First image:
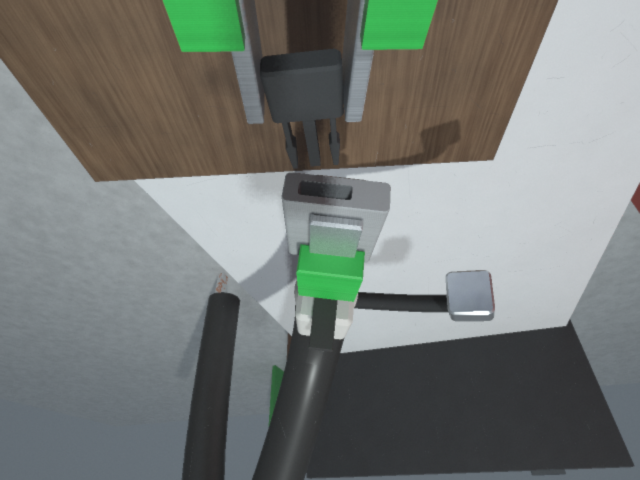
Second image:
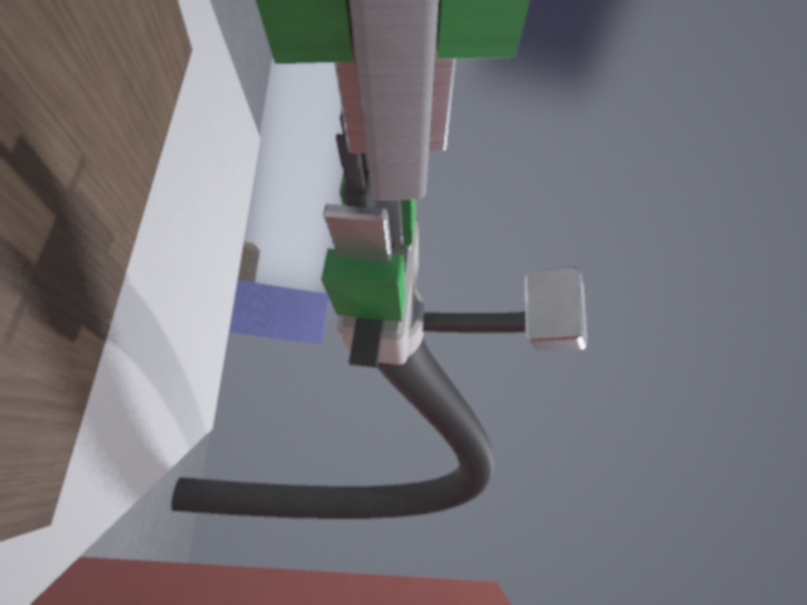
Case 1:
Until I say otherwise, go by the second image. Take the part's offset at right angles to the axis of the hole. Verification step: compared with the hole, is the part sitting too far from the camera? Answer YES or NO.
YES
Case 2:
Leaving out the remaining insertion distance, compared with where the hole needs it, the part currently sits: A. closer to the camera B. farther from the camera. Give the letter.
B
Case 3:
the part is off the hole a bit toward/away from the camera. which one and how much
away, 7 mm
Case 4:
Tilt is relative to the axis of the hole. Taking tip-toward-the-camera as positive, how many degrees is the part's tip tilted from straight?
6 degrees
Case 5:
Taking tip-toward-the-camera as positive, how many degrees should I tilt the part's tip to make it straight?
-6 degrees
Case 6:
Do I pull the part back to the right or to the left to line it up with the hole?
right
